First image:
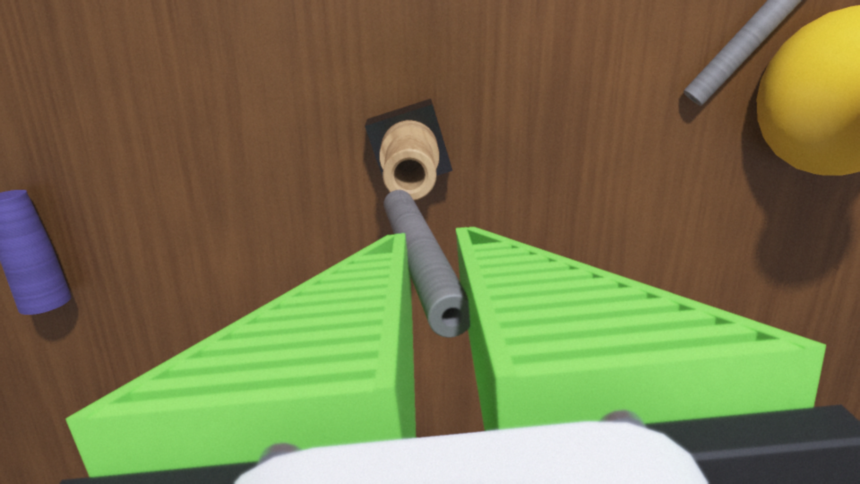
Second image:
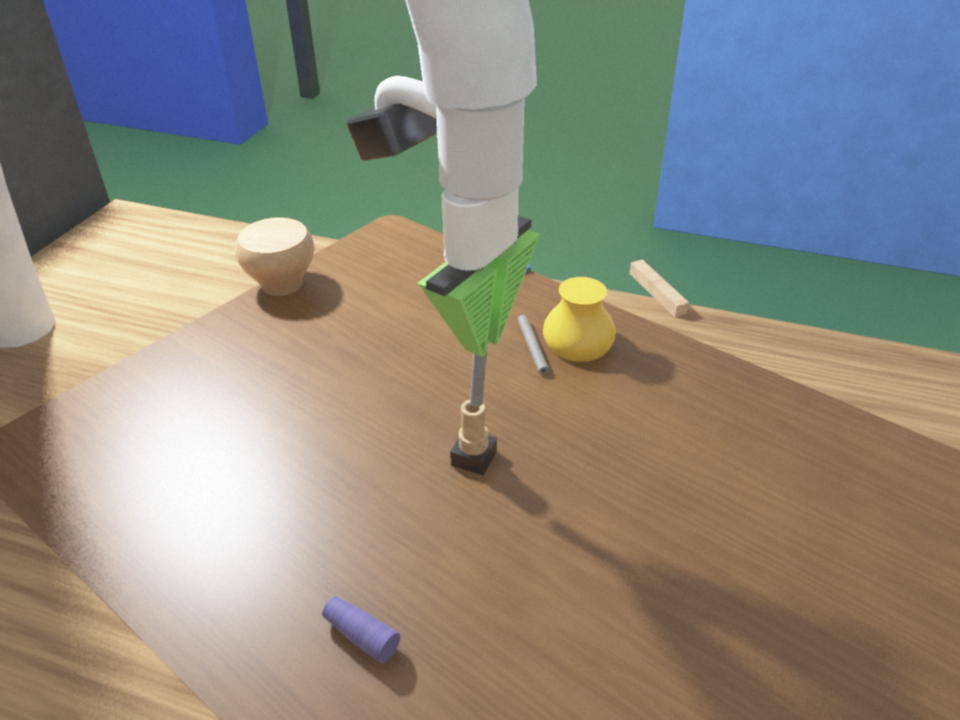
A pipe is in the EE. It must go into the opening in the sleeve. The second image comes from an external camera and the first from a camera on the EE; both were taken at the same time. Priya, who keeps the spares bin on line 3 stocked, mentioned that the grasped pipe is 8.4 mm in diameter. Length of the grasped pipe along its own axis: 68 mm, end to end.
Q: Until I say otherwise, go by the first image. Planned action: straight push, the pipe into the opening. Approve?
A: Not yet. Tilt the pipe's back end 9 degrees to the left, pivoting on its tip. Shift the pipe 3 mm to the right and 6 mm toward the viewer. Then slide it straight in.
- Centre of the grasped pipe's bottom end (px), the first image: (398, 203)
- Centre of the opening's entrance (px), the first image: (409, 175)
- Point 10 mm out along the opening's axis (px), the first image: (409, 185)
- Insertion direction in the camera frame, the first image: [-0.03, -0.38, 0.92]
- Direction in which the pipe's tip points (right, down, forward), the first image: [-0.19, -0.35, 0.92]
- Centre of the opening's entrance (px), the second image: (472, 407)
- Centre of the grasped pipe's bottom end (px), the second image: (476, 403)
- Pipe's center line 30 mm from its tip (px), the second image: (479, 363)
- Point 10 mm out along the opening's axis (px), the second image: (472, 395)
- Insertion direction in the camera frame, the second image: [0.01, 0.78, 0.63]
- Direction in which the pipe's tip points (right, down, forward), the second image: [-0.07, 0.86, 0.51]
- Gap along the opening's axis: 9 mm
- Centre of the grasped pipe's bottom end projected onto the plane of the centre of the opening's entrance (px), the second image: (476, 413)
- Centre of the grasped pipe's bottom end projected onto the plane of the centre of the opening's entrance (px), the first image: (399, 194)
